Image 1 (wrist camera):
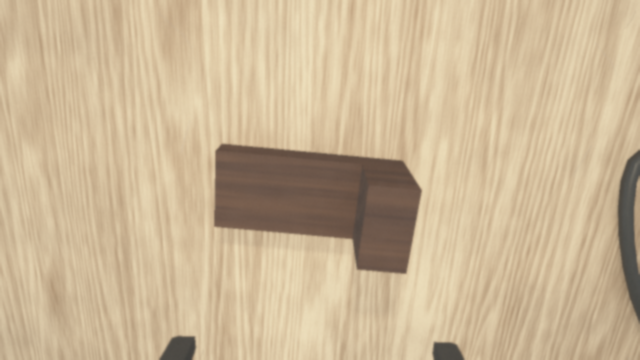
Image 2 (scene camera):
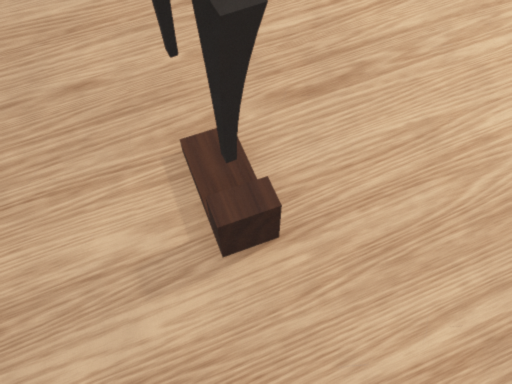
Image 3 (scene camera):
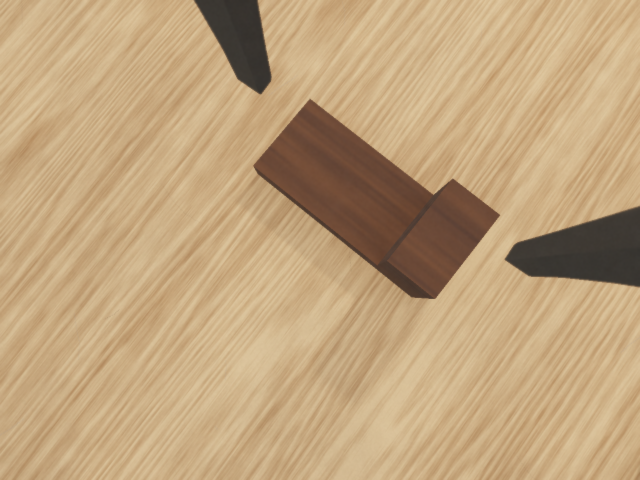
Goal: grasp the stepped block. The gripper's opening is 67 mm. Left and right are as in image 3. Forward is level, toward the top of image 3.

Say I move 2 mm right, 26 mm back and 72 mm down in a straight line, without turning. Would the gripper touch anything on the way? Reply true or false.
false
